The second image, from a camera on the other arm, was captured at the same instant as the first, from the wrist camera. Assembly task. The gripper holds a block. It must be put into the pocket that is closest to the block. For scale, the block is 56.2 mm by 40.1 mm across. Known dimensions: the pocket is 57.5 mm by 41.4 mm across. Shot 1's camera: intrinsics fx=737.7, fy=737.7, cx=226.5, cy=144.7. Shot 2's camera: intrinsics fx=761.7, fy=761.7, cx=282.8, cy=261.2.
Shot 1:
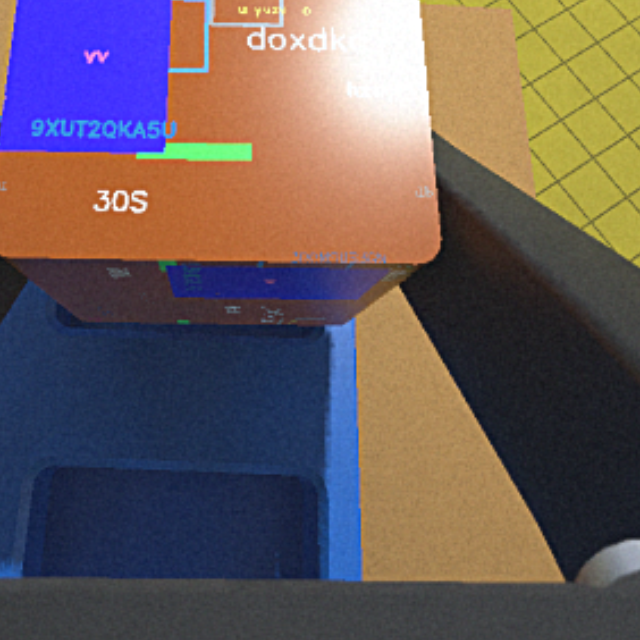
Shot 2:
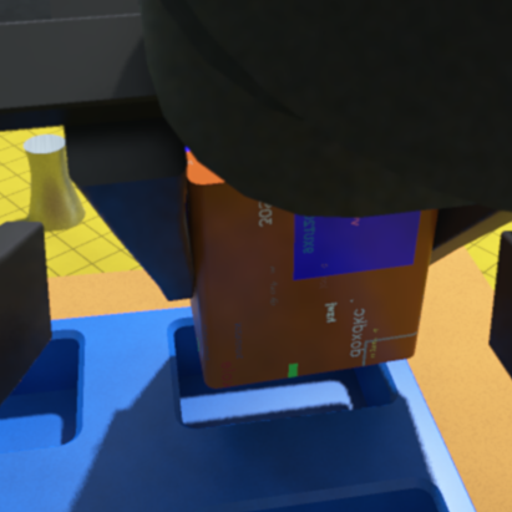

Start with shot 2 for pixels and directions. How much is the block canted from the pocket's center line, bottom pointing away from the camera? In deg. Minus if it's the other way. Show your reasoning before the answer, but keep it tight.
If it were straight, the block would be seen about 50° from end-on
It's seen about 47° from end-on
Its top leans 50 - 47 = 3° closer to the camera, so its bottom points farther from the camera
Answer: 3

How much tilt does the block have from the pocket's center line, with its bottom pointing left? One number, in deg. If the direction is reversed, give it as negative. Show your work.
Bottom at [297, 321]
30 mm back along its center line: [299, 233]
If it were straight, that would be at [301, 231]
The difference has a component of 2.2 px left
At about 3.95 px/mm, that's 2.2 / 3.95 = 0.6 mm
Its top leans asin(0.6 / 30) = 1° that way, so its bottom points right
Answer: -1

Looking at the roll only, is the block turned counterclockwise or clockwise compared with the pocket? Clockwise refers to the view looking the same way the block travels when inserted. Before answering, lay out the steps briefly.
Across its bottom, its midline runs from [196, 335] to [394, 307]
Matched to the pocket, that would run from [195, 333] to [395, 309]
So it's rolled about 2° counterclockwise
Answer: counterclockwise

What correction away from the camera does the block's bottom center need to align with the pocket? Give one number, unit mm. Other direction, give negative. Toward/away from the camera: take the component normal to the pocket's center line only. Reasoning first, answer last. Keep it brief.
Shot 2: bottom at [297, 321], pocket at [277, 359]
Shot 1: bottom at [215, 225], pocket at [190, 238]
Let g be the gap along the axis, d the offset away from shot 2's camera, and s the offset to the right in shot 2
s ≈ 5.1 mm
In shot 2 it looks 10.5 mm out along the axis: 0.73 g + 0.69 d - 0.01 s = 10.5
In shot 1 it looks 2.8 mm out along the axis: 0.27 g + 0.93 d - 0.26 s = 2.8
Solving: g = 14.1 mm, d = 0.3 mm
Answer: -0.3
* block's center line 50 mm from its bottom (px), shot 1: [216, 138]
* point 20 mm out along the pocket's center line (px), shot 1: [191, 212]
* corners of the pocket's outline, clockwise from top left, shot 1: [74, 147], [316, 160], [317, 338], [51, 325]
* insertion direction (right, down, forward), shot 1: [-0.05, 0.39, 0.92]
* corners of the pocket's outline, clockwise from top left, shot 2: [172, 322], [355, 304], [395, 399], [183, 425]
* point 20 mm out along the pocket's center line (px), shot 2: [279, 305]
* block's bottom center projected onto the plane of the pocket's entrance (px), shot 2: [295, 359]
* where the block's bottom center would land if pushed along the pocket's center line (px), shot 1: [213, 243]
